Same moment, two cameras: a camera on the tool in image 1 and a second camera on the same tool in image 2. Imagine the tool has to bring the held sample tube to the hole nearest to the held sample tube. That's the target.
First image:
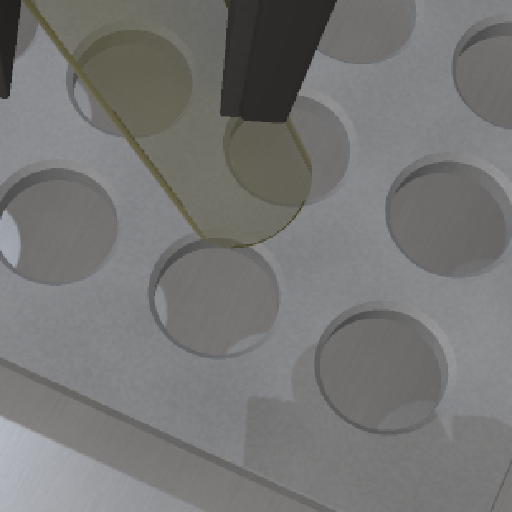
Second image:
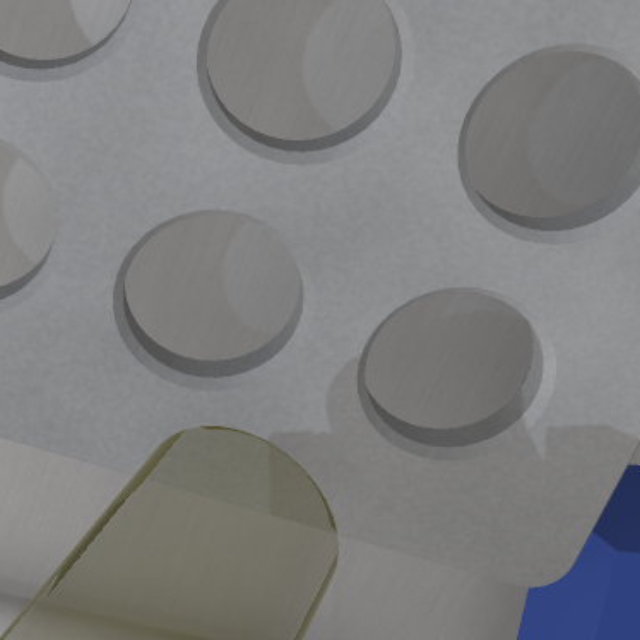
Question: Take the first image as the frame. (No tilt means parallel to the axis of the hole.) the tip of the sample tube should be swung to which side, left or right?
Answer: left
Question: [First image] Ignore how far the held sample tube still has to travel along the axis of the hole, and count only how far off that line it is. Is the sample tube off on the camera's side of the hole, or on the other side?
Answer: the camera's side
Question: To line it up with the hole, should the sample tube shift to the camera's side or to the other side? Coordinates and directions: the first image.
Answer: the other side
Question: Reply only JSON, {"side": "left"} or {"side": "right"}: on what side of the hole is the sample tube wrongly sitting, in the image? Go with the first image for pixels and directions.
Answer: {"side": "right"}
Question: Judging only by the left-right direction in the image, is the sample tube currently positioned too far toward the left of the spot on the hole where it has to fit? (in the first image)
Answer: No
